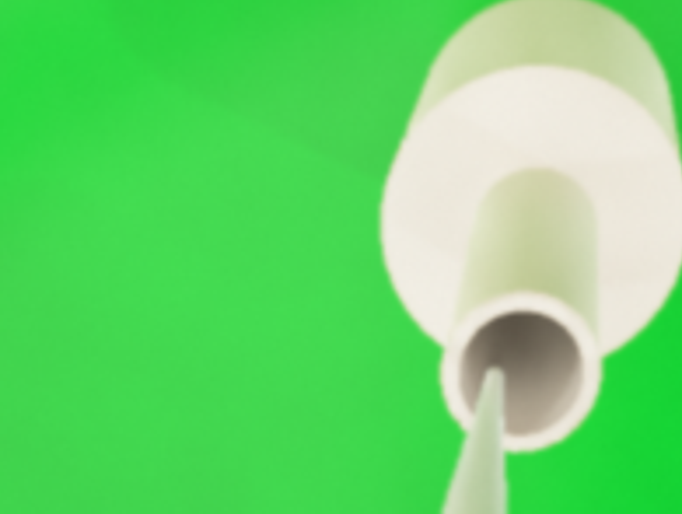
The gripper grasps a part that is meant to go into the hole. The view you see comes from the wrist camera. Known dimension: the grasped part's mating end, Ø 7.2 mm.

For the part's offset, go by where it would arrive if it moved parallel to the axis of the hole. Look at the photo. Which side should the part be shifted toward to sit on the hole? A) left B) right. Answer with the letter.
B
